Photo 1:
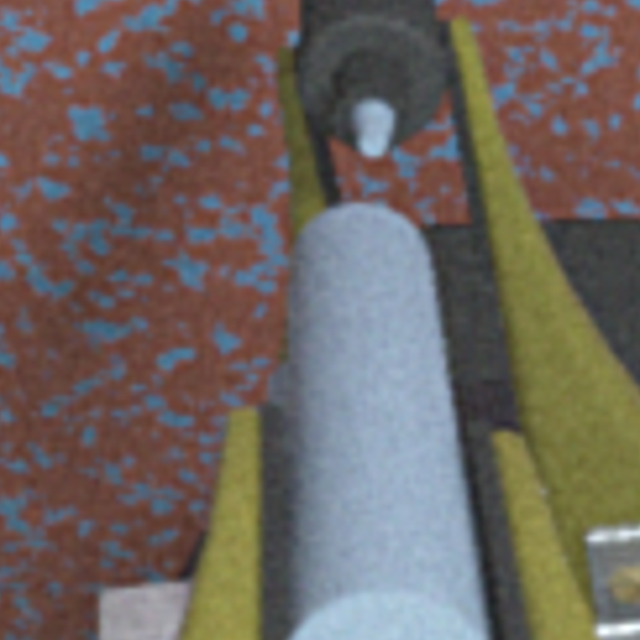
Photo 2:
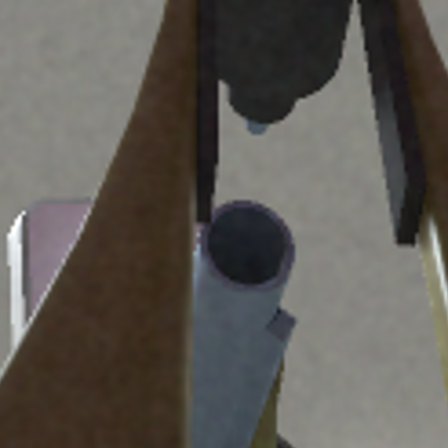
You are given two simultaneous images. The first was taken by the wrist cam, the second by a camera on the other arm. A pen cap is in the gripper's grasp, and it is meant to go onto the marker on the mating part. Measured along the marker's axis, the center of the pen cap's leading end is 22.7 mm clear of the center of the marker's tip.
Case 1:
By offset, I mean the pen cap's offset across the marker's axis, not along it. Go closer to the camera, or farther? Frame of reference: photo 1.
Farther.
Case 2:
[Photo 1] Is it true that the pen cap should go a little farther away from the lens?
Yes
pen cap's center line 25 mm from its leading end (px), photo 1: [369, 410]
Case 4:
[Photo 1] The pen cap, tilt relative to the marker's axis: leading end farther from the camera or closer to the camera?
farther
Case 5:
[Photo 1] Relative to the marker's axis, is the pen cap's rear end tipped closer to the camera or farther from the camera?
closer
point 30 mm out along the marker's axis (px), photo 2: [229, 288]
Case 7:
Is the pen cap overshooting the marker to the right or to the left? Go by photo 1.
left
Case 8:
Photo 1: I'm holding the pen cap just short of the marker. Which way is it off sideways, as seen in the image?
Left.
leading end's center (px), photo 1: [360, 267]
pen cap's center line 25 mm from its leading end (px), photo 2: [221, 334]
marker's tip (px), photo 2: [256, 125]
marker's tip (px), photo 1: [373, 145]
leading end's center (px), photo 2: [247, 245]
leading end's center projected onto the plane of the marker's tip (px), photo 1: [356, 137]
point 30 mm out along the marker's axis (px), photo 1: [381, 325]
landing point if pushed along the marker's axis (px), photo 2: [269, 118]
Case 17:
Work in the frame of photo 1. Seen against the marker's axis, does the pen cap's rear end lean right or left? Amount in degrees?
1° right
